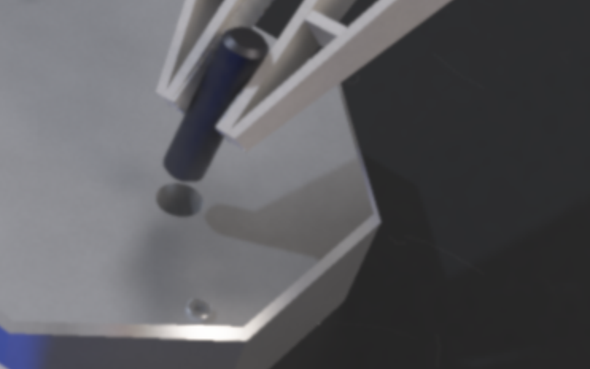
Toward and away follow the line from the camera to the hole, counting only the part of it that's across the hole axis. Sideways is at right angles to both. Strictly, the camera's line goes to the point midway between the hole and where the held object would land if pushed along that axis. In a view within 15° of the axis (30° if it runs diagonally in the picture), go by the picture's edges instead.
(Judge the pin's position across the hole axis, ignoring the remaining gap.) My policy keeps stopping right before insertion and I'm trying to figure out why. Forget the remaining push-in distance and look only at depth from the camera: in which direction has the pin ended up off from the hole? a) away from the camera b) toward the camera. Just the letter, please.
b
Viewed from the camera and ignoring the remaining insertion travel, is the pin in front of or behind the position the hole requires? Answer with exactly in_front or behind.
in_front
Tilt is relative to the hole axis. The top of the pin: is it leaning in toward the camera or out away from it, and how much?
Out away from the camera, 6 degrees
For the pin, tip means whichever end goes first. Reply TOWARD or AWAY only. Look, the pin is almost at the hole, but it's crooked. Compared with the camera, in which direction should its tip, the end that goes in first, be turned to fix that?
AWAY
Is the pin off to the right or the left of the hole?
It's off to the left.
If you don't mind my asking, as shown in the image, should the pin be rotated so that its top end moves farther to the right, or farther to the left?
Its top end should move 8° farther to the left.
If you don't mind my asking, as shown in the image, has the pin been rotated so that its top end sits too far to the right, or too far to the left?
Its top end sits 8° too far to the right.
